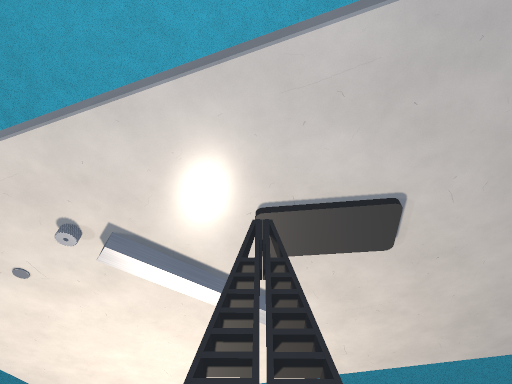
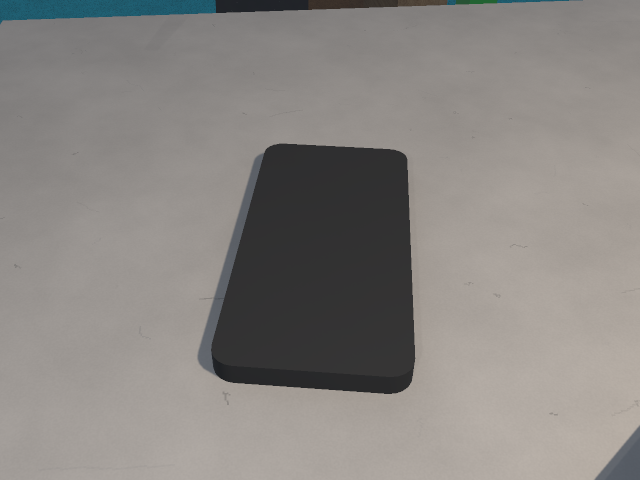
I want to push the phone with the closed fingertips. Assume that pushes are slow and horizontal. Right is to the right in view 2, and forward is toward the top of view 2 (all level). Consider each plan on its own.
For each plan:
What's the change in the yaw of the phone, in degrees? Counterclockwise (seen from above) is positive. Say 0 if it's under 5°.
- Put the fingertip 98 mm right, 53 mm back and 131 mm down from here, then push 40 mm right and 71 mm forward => 0
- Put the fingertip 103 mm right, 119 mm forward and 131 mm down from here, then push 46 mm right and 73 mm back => -9
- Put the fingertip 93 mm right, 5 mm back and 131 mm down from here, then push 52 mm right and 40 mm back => 17
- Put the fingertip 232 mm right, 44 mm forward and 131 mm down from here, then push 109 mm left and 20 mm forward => 38
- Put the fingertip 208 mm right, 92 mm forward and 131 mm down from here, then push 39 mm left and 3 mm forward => 14
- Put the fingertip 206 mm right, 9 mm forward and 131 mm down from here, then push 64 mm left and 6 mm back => -28
